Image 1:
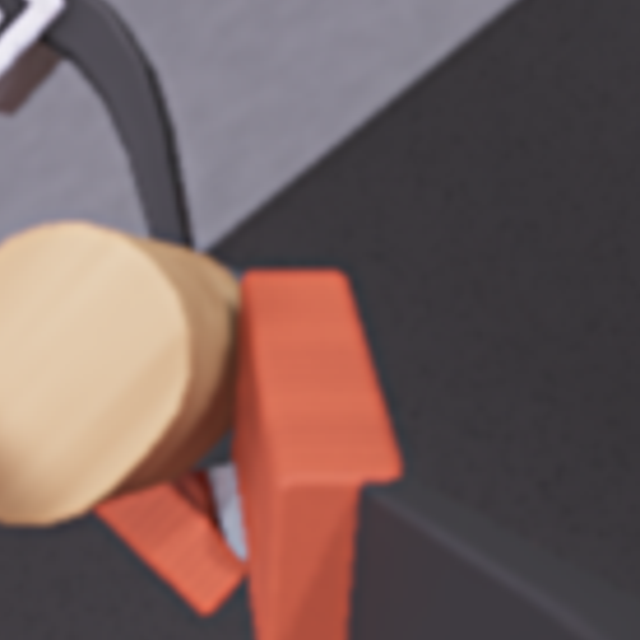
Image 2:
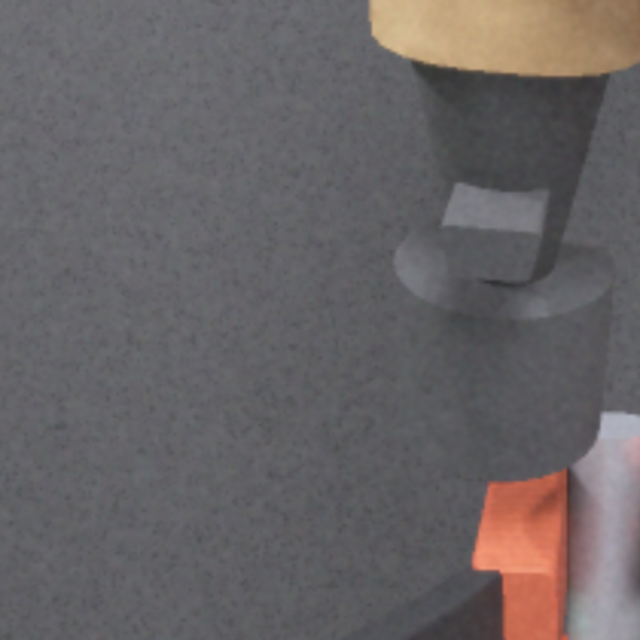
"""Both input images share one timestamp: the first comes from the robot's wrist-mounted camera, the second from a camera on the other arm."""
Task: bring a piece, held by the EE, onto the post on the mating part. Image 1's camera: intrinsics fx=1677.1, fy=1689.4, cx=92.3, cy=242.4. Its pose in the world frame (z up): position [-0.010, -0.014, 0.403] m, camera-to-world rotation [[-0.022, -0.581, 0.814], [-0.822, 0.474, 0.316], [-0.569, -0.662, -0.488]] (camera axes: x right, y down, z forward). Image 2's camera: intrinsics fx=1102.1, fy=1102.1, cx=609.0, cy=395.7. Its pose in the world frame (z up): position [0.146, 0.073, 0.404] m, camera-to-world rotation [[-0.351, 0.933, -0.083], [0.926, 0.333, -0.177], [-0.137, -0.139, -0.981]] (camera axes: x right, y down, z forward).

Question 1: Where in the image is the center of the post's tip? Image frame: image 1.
[269, 523]

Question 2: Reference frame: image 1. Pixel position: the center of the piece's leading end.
[235, 364]

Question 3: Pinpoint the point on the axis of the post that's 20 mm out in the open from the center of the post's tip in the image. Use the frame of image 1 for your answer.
[288, 575]

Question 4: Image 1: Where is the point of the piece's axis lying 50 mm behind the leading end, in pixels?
[120, 370]

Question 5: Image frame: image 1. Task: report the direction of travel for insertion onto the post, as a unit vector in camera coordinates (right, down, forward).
[0.00, -0.12, 0.99]

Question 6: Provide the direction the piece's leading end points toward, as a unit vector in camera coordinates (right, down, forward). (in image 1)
[0.29, 0.06, 0.96]

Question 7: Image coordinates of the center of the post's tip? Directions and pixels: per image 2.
[611, 425]

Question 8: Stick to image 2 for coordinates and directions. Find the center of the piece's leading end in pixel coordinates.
[501, 420]

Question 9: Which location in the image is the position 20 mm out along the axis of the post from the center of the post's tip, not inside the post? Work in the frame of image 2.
[613, 268]

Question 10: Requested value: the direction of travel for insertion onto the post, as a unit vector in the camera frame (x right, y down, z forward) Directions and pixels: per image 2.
[-0.01, 0.96, 0.28]

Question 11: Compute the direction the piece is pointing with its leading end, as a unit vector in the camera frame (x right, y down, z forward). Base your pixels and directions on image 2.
[-0.08, 0.81, 0.58]

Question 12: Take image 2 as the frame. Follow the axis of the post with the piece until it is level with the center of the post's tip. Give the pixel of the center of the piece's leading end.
[501, 471]

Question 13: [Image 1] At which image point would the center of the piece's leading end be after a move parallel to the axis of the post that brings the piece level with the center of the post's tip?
[231, 354]

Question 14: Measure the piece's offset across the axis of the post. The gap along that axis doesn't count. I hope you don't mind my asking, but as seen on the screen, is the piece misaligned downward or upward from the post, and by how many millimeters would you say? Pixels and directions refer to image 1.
Upward, 20.9 mm

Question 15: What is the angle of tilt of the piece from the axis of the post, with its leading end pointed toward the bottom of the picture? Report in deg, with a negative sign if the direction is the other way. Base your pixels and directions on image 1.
10

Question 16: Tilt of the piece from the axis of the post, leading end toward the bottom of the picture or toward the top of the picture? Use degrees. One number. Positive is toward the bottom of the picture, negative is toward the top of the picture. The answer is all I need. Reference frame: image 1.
10

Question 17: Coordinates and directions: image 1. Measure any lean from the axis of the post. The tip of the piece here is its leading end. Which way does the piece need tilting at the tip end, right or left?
Left

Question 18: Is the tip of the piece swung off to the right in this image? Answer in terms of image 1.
Yes.

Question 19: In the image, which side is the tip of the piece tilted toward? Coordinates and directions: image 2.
Left

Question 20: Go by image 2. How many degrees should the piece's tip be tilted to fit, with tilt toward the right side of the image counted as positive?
3°
